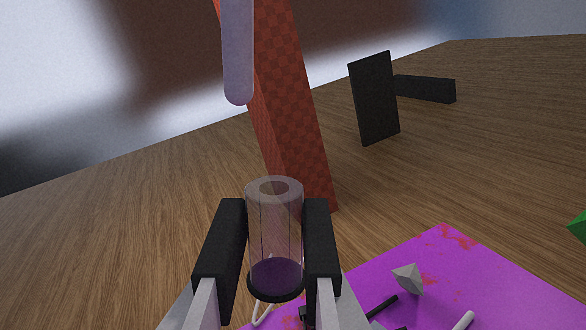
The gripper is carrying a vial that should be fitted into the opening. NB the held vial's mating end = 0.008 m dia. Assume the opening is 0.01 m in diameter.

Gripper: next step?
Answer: Swing the vial's tail end 2.6 deg left and 5.6 deg to the far side, pivoting on its tip. Shift the vial 0.92 cm right and 0.36 cm to the far side. Then guide it straight in.
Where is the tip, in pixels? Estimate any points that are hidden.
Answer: (239, 104)
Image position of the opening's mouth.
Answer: (274, 187)
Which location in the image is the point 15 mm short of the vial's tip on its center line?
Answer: (237, 48)
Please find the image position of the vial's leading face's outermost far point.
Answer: (239, 102)
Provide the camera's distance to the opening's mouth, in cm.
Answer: 10.8 cm
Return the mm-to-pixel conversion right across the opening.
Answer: 3.1
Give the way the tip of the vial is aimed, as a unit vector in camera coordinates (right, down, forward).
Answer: [-0.06, 0.87, 0.49]
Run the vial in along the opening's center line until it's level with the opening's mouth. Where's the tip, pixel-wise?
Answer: (245, 194)
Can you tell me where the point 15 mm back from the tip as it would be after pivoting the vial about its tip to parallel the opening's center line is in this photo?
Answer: (235, 47)
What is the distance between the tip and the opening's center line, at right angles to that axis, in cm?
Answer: 0.99
